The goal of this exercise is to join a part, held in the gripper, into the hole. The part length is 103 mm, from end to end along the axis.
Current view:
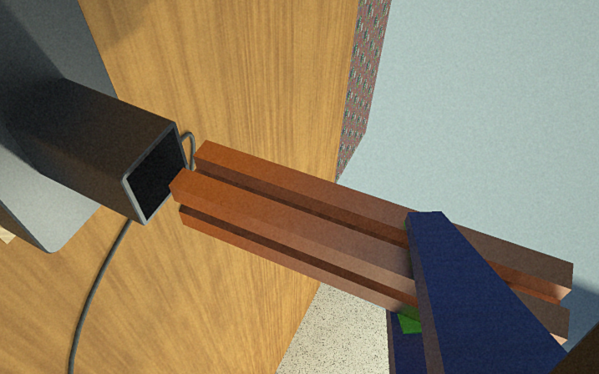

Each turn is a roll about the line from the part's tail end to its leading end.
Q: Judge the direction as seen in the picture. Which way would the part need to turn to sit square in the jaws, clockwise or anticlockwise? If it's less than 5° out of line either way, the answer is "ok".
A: clockwise

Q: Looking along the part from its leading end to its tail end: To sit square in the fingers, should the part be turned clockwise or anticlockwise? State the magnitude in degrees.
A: 9° anticlockwise

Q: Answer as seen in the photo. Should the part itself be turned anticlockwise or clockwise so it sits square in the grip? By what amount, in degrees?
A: 9° clockwise

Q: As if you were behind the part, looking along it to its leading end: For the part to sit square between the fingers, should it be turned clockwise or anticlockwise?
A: clockwise
